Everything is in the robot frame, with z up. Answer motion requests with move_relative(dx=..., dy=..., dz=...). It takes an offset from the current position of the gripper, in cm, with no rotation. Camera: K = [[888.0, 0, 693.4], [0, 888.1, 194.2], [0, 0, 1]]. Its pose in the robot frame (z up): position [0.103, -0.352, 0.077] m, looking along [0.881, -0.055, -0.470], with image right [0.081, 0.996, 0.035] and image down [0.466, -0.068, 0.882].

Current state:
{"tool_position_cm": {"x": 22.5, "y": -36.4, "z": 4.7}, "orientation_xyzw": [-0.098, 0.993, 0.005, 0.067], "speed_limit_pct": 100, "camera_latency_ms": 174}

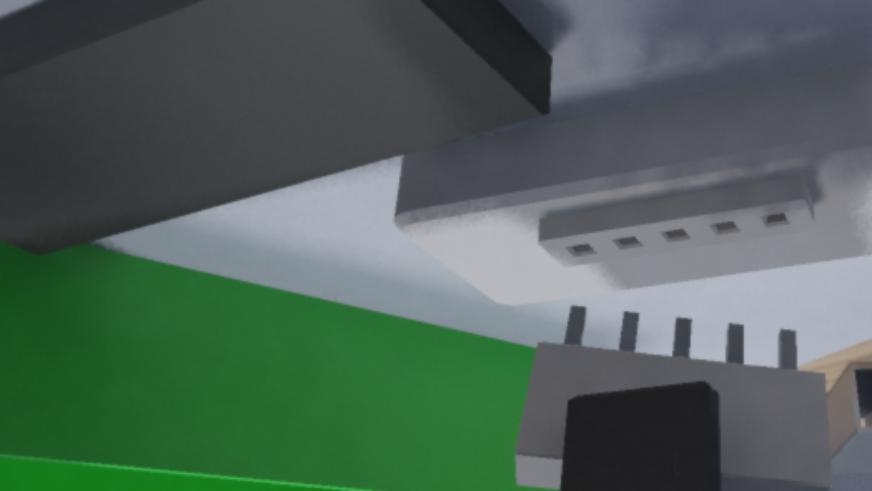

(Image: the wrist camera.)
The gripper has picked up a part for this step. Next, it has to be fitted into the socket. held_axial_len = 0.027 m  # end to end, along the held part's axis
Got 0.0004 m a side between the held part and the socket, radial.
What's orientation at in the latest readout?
[-0.098, 0.993, 0.005, 0.067]

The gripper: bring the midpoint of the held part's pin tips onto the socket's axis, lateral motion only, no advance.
move_relative(dx=-0.2, dy=-0.1, dz=0.0)
